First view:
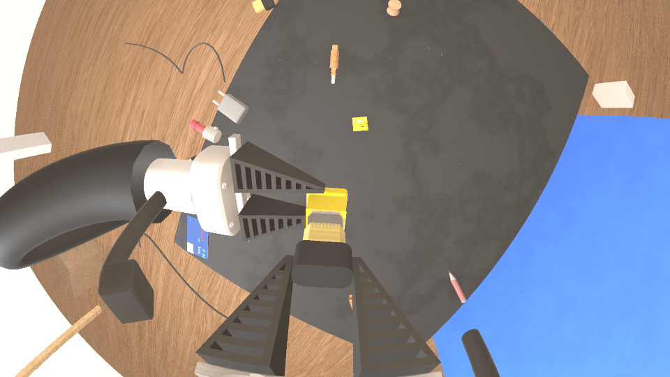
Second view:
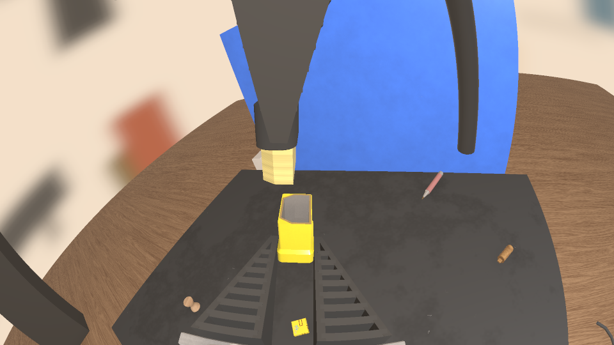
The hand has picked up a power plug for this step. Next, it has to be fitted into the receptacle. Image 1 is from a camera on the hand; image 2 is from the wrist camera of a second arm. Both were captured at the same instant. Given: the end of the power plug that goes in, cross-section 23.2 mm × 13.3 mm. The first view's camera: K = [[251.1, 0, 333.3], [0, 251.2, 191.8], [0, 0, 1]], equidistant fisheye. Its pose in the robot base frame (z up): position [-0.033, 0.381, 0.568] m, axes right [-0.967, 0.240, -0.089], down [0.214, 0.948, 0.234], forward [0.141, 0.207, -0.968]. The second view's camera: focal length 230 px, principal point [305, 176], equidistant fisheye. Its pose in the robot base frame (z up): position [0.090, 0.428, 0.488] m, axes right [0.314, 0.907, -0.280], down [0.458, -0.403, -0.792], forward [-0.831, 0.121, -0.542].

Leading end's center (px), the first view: [324, 232]
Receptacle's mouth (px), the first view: [325, 220]
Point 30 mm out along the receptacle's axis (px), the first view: [323, 252]
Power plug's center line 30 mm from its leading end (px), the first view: [322, 271]
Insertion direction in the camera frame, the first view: [0.01, -0.52, 0.86]
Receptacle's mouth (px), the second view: [296, 207]
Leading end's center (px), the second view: [280, 172]
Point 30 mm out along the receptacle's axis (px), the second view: [295, 153]
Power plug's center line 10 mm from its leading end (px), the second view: [279, 152]
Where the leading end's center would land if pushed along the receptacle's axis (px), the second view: [282, 207]
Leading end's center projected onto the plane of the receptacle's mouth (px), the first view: [325, 211]
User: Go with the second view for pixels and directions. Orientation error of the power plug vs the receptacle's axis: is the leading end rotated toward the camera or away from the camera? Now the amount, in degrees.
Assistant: 0°
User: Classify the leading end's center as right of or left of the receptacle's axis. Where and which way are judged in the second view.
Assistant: Left
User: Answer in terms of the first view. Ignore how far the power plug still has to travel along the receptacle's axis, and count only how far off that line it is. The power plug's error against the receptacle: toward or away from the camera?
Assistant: Toward
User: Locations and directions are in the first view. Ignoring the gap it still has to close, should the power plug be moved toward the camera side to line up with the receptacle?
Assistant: No
